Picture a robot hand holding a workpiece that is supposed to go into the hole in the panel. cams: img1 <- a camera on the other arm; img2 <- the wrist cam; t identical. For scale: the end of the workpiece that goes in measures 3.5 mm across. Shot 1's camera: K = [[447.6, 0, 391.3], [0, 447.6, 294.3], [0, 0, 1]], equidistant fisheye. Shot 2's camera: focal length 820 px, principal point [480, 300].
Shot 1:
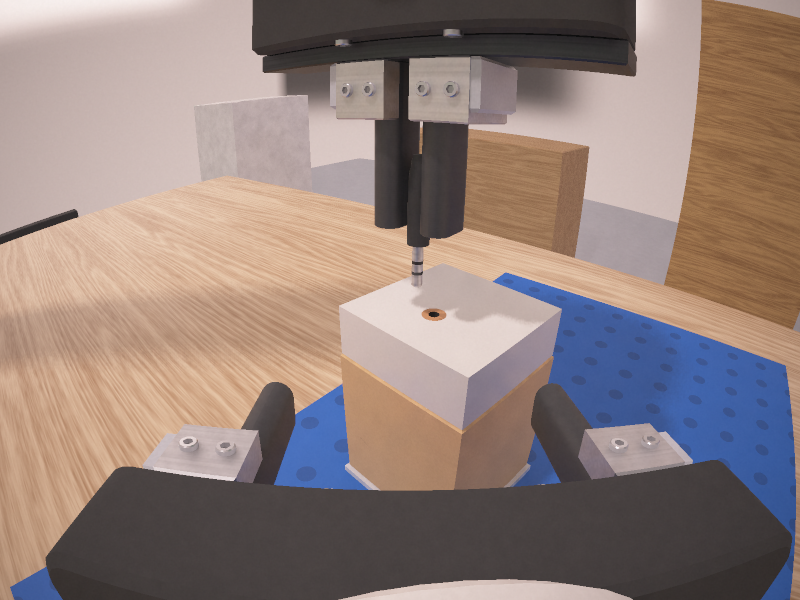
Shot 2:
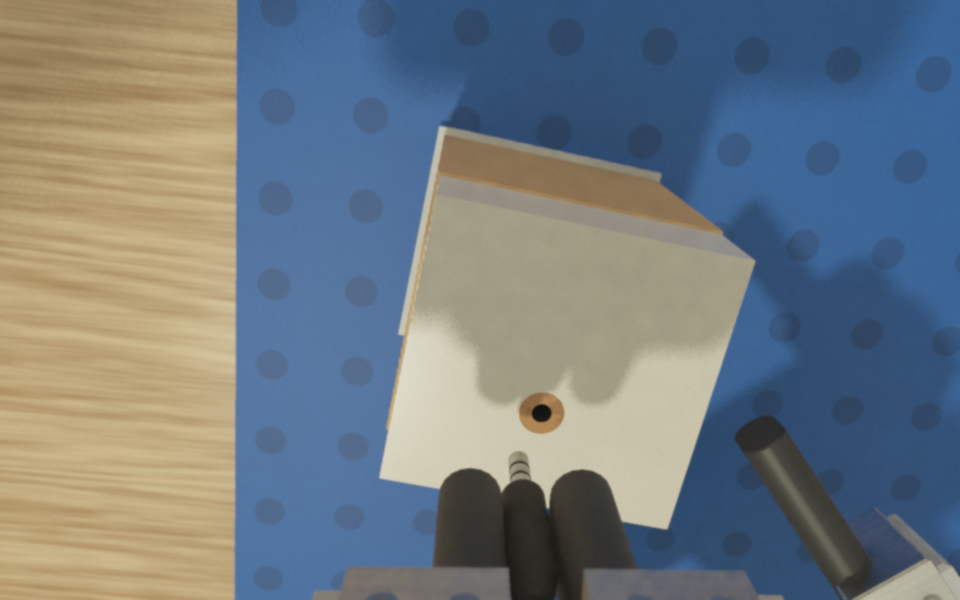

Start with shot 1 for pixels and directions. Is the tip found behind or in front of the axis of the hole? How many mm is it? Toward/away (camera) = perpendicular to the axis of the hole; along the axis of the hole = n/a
0.6 mm in front
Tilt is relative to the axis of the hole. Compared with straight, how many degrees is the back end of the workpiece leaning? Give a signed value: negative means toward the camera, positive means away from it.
+3°
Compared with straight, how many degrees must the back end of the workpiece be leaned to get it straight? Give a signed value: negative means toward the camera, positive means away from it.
-3°
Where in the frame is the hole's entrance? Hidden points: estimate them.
[433, 314]
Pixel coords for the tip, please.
[416, 285]
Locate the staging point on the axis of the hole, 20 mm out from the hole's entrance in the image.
[436, 258]
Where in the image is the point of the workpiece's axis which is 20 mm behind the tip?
[418, 225]
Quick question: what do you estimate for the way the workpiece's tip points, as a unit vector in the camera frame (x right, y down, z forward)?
[-0.01, 0.91, 0.41]
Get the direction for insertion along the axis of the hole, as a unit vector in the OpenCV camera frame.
[0.00, 0.89, 0.45]
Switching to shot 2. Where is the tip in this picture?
[518, 458]
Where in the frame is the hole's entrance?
[541, 413]
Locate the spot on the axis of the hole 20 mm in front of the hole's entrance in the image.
[553, 468]
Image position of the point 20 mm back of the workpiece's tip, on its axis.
[524, 519]
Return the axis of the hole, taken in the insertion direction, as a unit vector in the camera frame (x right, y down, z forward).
[-0.02, -0.31, 0.95]
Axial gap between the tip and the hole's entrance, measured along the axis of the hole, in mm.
10.5 mm
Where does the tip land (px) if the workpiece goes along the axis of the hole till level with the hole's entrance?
[514, 430]
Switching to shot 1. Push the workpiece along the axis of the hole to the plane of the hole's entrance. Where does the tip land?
[415, 314]
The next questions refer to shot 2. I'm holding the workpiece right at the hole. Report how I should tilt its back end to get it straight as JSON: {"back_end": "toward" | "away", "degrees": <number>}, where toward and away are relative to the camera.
{"back_end": "away", "degrees": 3}
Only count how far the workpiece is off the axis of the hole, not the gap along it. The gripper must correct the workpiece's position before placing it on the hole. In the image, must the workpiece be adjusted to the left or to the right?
To the right
